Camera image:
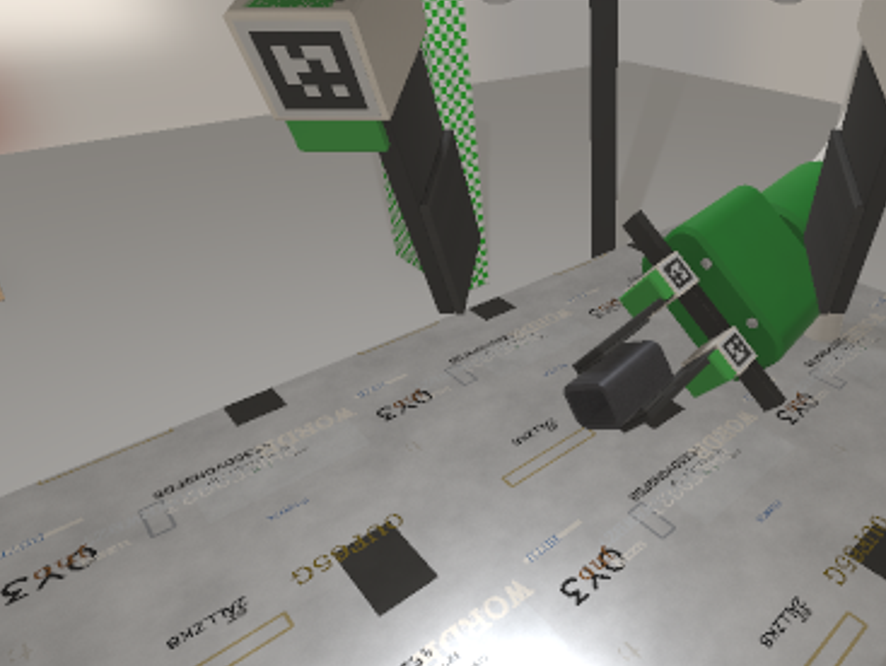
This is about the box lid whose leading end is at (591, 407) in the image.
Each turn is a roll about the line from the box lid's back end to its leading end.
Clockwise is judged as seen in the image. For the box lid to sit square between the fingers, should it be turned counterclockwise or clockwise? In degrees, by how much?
19° counterclockwise
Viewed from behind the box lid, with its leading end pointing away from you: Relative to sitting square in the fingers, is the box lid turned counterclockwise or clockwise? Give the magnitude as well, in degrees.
19° counterclockwise
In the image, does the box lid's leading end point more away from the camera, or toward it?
Toward
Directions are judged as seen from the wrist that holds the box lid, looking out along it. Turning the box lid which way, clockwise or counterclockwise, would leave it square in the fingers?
Clockwise
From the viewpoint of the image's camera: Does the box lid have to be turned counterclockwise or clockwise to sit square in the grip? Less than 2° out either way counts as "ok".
Counterclockwise
